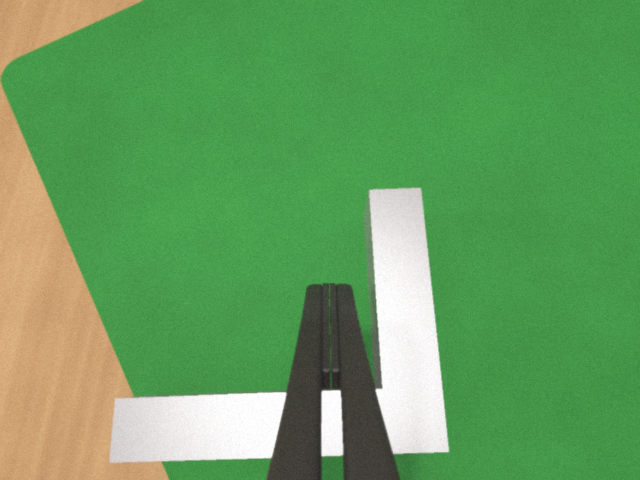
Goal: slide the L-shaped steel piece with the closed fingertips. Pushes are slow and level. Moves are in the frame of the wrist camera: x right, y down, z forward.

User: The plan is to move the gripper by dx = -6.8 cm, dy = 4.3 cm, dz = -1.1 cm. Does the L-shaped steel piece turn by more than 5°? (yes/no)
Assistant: yes

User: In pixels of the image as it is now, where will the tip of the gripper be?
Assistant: [95, 442]

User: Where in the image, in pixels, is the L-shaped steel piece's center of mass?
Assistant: [330, 366]
